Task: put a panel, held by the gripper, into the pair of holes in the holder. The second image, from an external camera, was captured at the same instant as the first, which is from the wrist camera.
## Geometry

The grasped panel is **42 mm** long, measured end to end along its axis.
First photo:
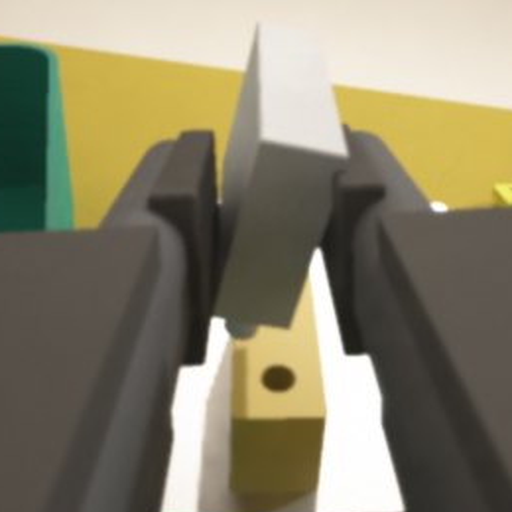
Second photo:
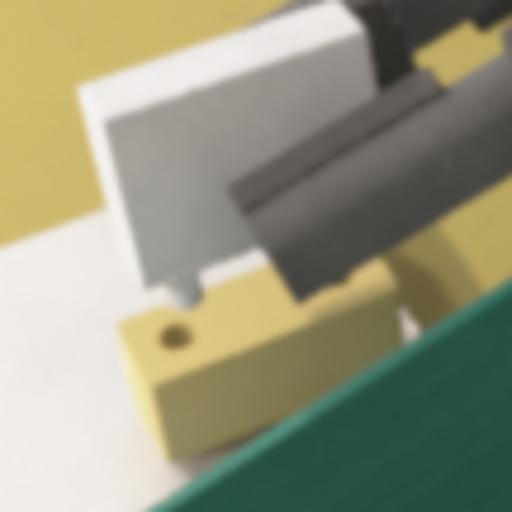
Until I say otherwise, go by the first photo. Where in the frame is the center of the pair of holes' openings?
(275, 320)
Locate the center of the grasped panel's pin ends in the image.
(240, 271)
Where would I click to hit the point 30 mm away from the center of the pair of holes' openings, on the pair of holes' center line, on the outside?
(282, 197)
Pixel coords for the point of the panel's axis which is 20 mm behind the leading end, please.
(264, 186)
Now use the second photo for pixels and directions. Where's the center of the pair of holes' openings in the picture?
(256, 305)
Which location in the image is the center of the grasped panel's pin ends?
(269, 272)
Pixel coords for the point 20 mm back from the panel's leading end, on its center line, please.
(247, 173)
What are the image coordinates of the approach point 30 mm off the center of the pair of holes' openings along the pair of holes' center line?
(231, 179)
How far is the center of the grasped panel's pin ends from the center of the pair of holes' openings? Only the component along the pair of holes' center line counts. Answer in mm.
13.8 mm
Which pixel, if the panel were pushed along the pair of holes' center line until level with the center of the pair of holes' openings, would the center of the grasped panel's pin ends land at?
(280, 329)
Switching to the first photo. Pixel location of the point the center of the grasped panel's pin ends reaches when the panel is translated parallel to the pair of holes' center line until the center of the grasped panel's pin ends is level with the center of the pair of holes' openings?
(239, 325)
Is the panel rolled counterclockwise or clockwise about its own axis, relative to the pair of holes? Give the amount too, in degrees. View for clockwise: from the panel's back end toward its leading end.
0°
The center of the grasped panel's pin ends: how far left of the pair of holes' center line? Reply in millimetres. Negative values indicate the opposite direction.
7.3
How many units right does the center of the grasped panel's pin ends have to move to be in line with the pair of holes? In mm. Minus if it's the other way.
7.3
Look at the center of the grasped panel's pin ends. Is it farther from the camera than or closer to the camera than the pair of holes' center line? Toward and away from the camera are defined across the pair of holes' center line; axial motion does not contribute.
Closer
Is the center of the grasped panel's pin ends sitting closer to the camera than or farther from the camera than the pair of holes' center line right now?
Closer
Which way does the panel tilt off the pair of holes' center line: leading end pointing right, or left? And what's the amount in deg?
11° left
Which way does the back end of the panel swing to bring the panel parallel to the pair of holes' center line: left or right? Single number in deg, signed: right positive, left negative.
-11
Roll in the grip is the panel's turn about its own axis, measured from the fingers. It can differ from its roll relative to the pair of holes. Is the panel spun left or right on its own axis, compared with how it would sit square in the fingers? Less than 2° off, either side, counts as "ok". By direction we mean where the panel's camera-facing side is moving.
ok
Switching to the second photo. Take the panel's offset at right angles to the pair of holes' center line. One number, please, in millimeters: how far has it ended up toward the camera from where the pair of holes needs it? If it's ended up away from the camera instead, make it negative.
+6.8 mm
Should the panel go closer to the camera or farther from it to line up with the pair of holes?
Farther
